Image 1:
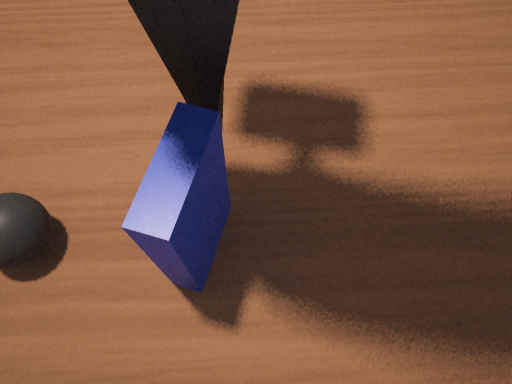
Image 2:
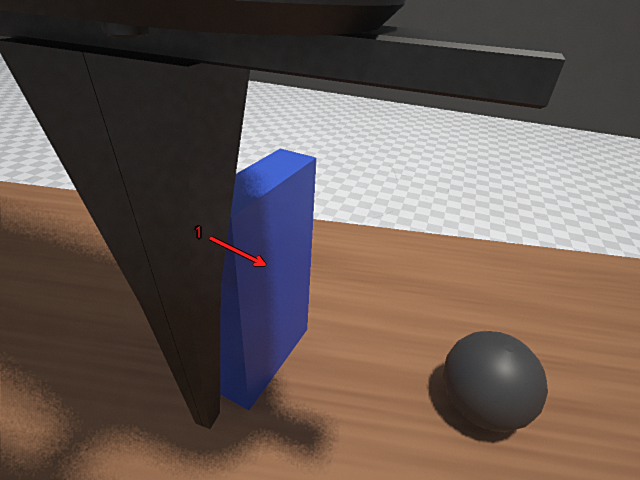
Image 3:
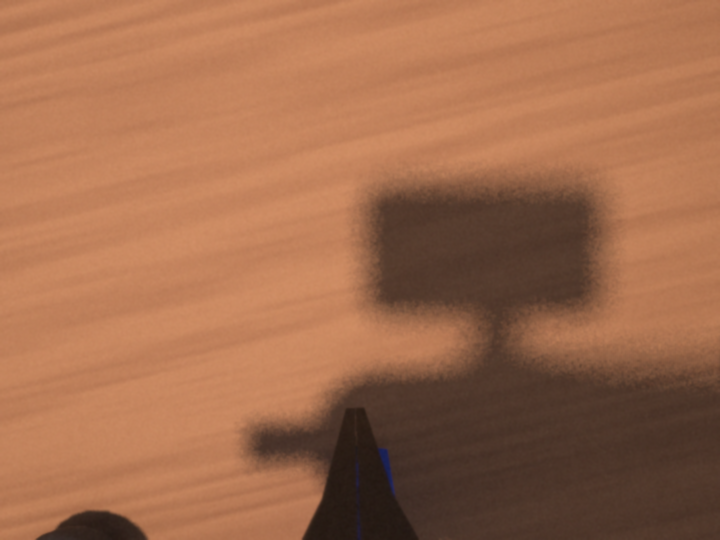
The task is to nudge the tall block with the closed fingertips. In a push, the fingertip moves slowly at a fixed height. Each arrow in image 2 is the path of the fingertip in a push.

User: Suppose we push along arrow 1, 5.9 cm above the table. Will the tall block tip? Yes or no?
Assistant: Yes
